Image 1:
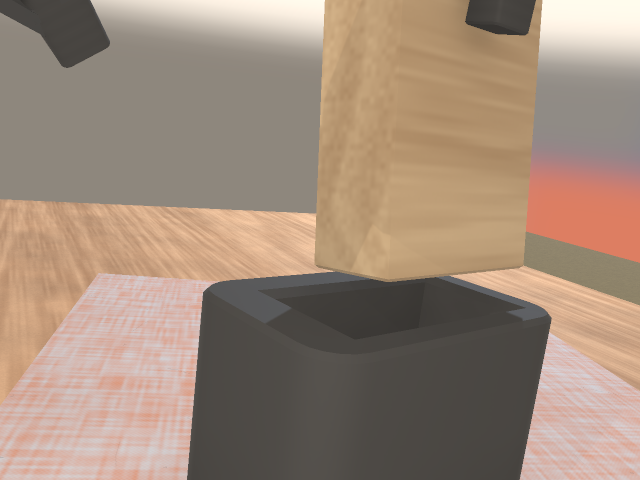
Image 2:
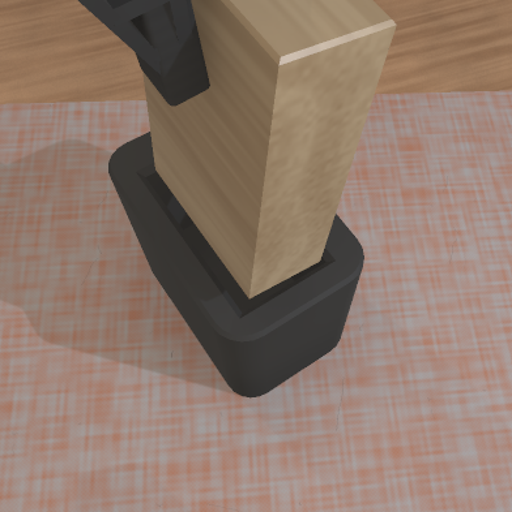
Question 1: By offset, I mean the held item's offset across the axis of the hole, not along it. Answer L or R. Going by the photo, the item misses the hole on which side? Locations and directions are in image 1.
R

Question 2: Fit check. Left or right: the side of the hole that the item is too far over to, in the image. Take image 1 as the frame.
Right

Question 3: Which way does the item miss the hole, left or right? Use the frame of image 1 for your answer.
right

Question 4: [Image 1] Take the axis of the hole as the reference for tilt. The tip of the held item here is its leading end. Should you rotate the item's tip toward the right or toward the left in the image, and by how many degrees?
Toward the left, 5°

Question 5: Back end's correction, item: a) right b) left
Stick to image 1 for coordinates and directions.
a

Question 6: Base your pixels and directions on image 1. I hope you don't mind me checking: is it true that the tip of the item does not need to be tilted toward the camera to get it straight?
Yes

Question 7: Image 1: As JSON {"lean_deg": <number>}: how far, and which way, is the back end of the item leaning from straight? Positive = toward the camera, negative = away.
{"lean_deg": -4}

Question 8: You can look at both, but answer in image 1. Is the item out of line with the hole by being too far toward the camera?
No
